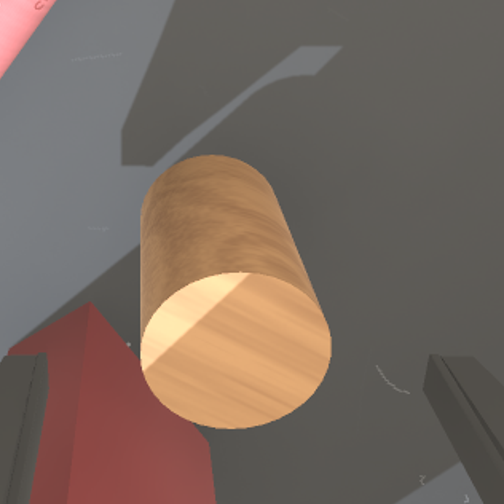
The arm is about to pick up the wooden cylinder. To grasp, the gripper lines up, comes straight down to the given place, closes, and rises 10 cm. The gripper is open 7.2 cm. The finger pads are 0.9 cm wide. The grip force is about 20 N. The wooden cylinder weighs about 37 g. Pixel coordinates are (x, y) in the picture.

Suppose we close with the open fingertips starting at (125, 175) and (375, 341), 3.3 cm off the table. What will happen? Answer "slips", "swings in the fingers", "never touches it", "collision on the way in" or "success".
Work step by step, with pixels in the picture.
Way in: clear.
The fingers overlap it by 2.4 cm from their tips.
Width at the pads: 3.4 cm
Once gripped, the pads press on it about 20° from head-on.
Weight: about 37 g
Center of mass: (220, 275), 0.9 cm horizontally from the middle of where it's gripped
The pads can hold that.
Answer: success
